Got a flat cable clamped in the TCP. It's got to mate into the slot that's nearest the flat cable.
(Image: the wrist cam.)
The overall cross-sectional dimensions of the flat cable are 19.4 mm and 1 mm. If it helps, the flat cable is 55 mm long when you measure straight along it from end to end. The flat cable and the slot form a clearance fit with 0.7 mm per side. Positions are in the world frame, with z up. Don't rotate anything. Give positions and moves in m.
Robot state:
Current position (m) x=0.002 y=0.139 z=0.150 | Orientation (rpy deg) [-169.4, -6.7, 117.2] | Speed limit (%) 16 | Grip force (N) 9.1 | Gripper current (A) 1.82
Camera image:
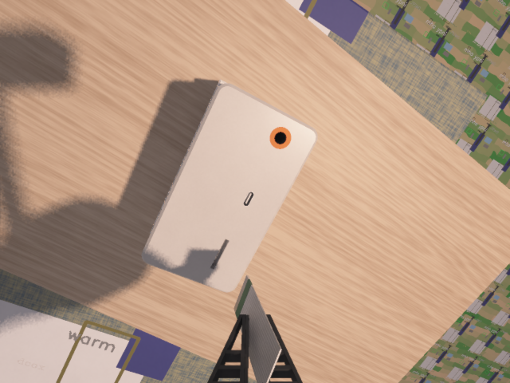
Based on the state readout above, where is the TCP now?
x=0.002 y=0.139 z=0.150
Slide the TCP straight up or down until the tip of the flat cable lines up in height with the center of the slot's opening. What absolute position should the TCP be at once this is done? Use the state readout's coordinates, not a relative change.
x=0.002 y=0.139 z=0.119
